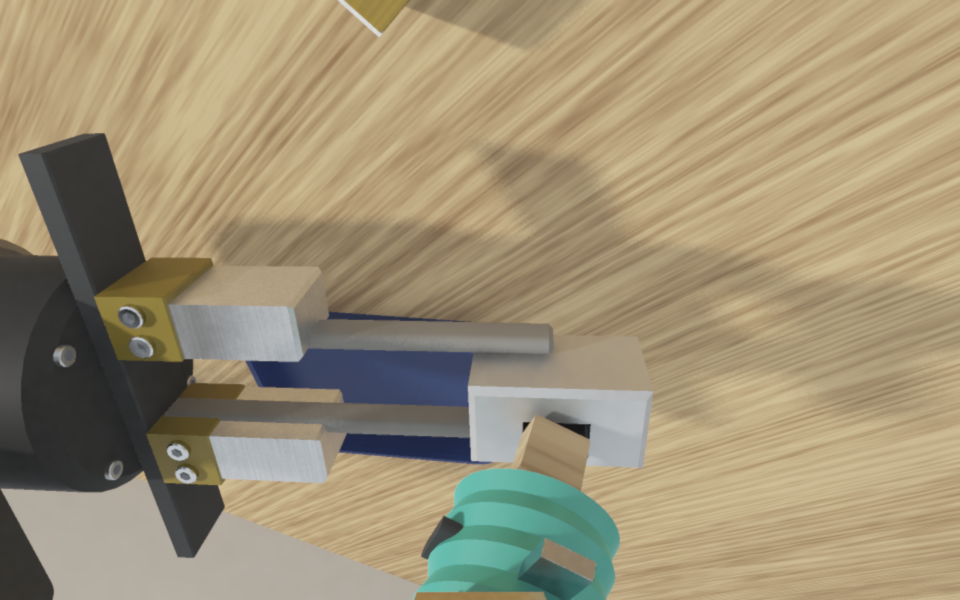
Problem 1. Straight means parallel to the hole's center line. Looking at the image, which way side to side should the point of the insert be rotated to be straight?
Left
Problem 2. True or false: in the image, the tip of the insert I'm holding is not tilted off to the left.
True
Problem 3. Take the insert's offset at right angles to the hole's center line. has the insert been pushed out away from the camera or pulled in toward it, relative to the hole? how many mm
pulled in toward the camera, 3 mm
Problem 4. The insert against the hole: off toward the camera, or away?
toward the camera
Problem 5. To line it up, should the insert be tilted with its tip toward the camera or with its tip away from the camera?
Tilt it 10° with its tip away from the camera.
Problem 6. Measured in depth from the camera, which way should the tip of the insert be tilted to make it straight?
Away from the camera
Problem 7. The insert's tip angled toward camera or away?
toward
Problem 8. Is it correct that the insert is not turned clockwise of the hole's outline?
No
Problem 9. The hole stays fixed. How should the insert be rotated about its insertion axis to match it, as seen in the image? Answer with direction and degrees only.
counterclockwise 23 degrees
